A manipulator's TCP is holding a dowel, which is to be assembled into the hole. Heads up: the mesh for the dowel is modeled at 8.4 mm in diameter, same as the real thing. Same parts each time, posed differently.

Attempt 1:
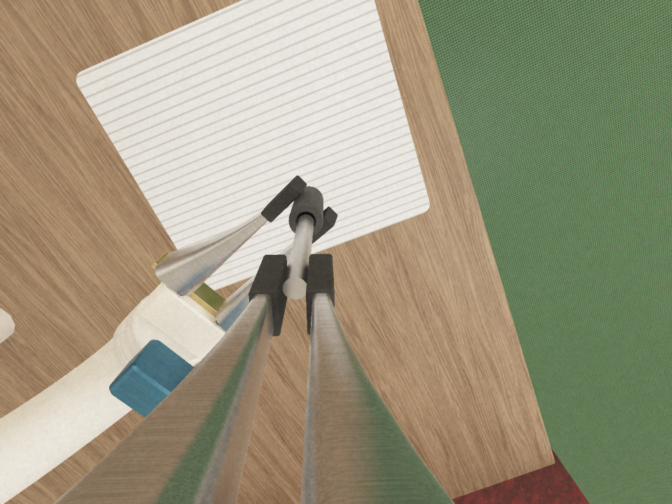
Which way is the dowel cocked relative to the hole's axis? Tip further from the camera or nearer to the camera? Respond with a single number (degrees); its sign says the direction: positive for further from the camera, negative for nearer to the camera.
0
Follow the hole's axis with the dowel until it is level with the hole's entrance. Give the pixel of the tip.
[306, 221]

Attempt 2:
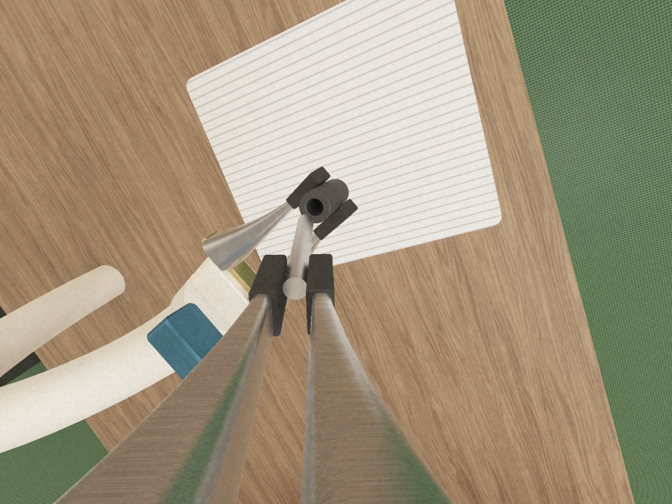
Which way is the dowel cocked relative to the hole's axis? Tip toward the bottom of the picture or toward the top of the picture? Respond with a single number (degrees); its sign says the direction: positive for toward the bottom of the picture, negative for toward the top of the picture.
-2
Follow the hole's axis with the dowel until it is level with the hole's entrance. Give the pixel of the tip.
[314, 215]
